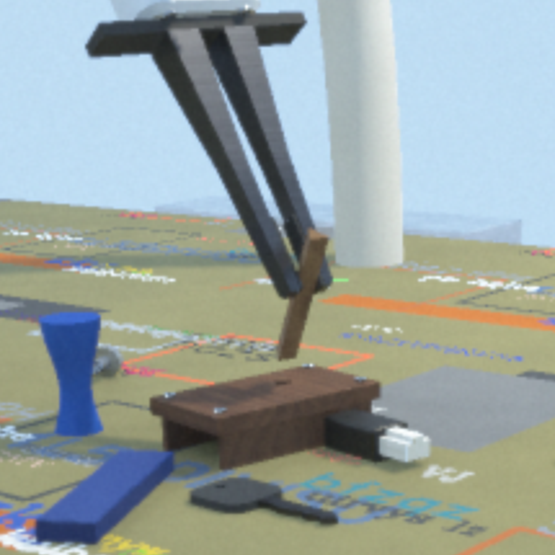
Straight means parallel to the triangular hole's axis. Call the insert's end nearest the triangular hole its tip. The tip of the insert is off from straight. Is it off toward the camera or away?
away
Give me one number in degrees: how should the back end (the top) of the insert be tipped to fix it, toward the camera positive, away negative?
-20.0°
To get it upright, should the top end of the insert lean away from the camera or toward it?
away
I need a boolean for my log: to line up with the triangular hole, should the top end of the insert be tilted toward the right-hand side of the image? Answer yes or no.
no
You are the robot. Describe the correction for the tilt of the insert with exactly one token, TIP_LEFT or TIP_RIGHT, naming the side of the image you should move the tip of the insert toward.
TIP_RIGHT
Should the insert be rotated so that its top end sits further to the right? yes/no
no
